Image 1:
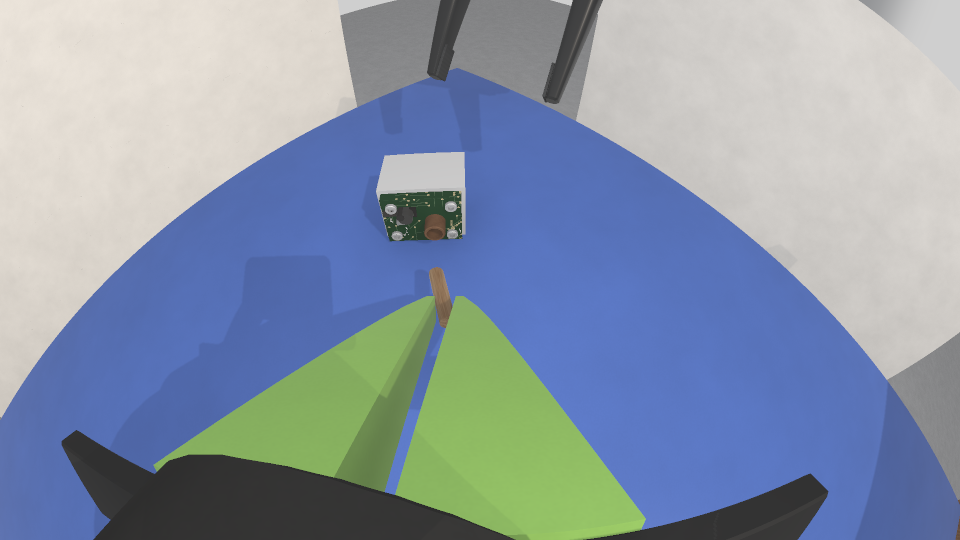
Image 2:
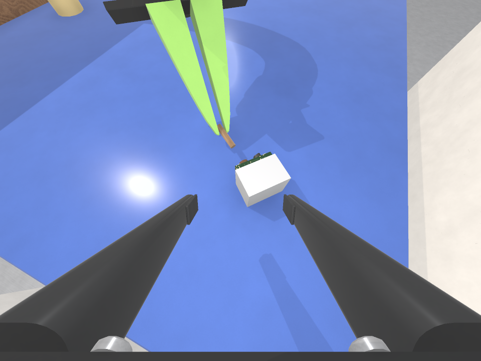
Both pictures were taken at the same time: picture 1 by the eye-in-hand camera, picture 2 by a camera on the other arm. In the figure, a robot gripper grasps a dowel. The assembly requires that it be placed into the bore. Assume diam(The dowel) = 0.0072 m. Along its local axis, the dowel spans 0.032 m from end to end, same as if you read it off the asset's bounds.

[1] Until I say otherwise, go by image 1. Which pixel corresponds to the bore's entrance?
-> [434, 234]
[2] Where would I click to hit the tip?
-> [436, 273]
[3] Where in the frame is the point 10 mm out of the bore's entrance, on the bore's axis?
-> [434, 249]
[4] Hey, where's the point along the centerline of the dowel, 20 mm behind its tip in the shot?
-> [443, 301]
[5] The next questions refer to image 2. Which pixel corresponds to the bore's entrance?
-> [243, 162]
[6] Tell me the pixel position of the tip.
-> [233, 146]
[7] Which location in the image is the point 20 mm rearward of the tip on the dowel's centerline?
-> [223, 133]
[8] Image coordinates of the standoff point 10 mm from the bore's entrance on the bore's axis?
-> [239, 155]
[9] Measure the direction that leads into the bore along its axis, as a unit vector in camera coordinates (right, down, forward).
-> [0.43, 0.83, -0.37]
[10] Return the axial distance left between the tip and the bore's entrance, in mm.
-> 24.9
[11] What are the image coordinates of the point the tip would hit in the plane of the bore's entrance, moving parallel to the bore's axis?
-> [242, 162]
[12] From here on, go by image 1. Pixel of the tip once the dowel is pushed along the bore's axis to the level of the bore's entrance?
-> [437, 233]
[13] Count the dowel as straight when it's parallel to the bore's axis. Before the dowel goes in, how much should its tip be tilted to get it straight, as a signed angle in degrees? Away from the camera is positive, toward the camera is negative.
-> -16°
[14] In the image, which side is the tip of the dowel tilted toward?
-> Left
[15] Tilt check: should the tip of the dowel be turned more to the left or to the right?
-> right
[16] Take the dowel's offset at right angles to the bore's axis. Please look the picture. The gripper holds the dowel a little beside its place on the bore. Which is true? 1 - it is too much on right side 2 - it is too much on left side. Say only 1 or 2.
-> 1
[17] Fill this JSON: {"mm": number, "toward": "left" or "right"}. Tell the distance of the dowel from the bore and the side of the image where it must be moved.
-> {"mm": 1.4, "toward": "left"}
